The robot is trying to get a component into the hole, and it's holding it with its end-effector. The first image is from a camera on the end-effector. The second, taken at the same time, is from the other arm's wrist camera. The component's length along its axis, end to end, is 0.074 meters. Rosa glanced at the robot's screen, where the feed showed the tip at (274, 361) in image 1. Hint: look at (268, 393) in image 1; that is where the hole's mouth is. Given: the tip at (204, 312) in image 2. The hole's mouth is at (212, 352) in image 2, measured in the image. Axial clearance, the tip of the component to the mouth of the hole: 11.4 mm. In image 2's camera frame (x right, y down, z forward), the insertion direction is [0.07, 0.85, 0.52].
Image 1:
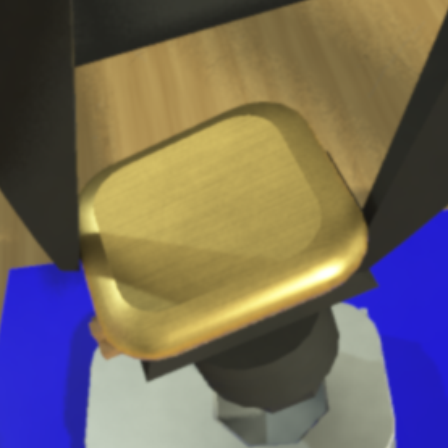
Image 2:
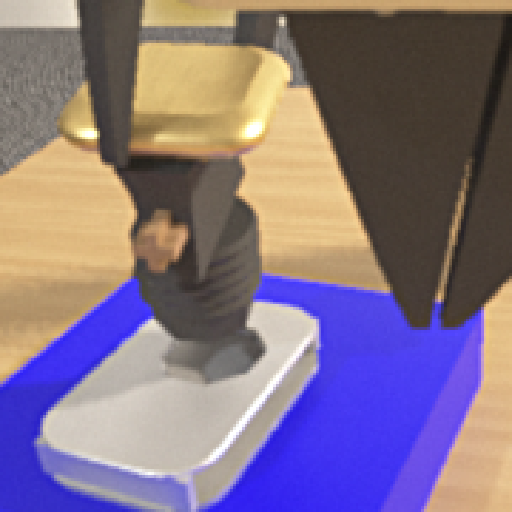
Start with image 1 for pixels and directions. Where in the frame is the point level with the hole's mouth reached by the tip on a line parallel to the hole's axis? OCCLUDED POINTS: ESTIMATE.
(279, 382)

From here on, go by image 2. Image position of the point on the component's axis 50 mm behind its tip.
(187, 164)

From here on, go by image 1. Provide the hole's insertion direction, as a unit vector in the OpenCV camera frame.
[0.29, 0.61, 0.74]

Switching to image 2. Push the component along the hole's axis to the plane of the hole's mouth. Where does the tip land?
(209, 344)

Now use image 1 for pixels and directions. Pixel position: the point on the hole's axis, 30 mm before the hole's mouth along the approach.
(253, 335)

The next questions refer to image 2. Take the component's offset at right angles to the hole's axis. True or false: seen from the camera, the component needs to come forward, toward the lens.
True

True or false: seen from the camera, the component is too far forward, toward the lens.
False

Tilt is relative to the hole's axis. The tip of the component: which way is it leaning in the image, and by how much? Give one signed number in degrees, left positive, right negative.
2°

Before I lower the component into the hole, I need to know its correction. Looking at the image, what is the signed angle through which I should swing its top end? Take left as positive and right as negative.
2°

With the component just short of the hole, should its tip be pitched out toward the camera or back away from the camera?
Out toward the camera

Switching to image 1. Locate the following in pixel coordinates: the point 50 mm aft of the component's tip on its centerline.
(229, 269)

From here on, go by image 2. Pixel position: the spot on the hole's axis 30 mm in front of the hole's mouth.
(199, 264)

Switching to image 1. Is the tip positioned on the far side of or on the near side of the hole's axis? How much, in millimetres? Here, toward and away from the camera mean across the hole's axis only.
Far side, 2.6 mm
